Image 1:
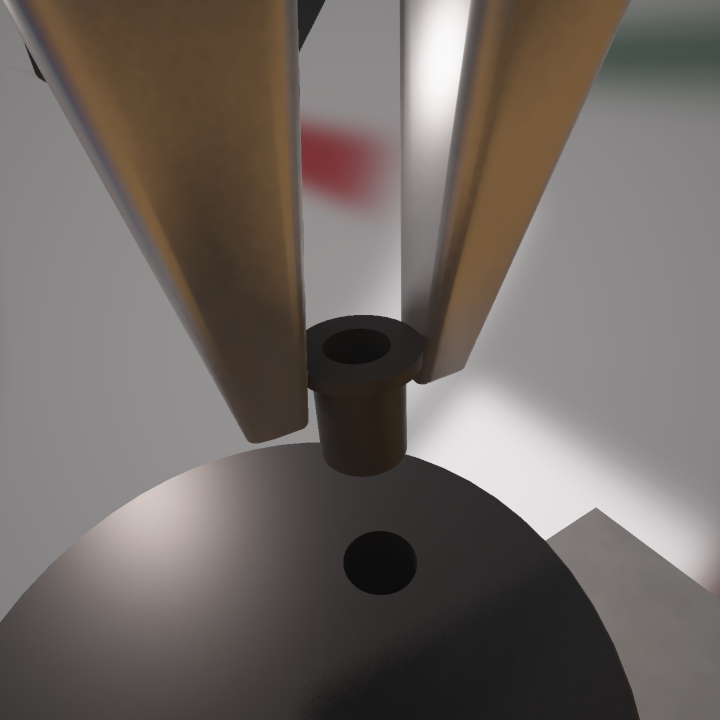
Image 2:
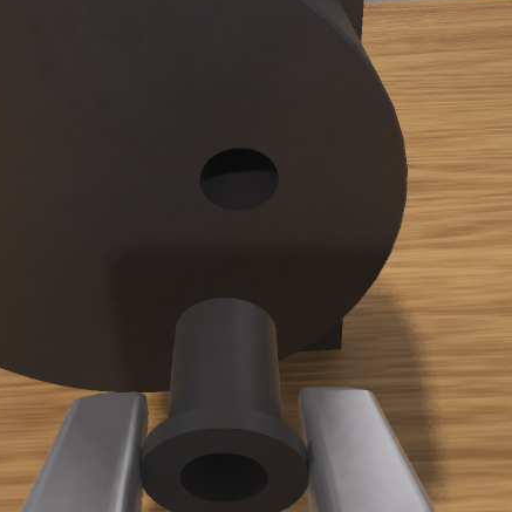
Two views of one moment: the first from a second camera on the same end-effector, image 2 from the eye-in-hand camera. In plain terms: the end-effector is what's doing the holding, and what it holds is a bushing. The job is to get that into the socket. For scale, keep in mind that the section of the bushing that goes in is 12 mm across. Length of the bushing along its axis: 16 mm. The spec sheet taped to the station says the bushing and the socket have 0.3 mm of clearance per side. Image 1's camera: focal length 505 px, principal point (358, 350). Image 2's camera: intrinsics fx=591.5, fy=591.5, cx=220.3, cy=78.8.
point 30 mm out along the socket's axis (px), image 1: (378, 423)
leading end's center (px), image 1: (364, 445)
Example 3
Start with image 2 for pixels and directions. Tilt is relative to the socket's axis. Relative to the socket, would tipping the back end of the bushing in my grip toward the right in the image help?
Yes
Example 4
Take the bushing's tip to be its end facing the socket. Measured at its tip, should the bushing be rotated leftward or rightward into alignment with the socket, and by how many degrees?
Leftward, 2°
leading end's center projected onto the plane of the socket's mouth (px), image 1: (368, 572)
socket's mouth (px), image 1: (380, 561)
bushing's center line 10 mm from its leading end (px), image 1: (359, 386)
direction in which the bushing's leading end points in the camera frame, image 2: [0.02, -0.48, 0.88]
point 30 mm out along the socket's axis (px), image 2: (250, 342)
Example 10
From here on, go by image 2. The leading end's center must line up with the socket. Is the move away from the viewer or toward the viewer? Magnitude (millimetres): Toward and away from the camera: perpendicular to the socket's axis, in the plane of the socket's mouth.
toward, 0.8 mm
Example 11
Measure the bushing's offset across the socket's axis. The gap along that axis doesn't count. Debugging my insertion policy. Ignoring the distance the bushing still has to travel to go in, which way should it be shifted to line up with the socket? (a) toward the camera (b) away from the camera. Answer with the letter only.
a
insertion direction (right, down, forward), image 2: [-0.02, -0.48, 0.88]
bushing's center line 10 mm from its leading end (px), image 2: (224, 414)
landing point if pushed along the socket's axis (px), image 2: (221, 185)
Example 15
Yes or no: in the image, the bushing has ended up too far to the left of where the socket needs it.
Yes
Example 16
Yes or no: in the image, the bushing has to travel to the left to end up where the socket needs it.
No
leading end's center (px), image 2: (225, 333)
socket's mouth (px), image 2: (239, 180)
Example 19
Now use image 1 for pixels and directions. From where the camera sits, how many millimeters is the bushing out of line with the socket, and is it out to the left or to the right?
2.0 mm, to the left
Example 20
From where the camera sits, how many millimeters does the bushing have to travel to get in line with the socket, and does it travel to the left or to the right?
2.0 mm, to the right
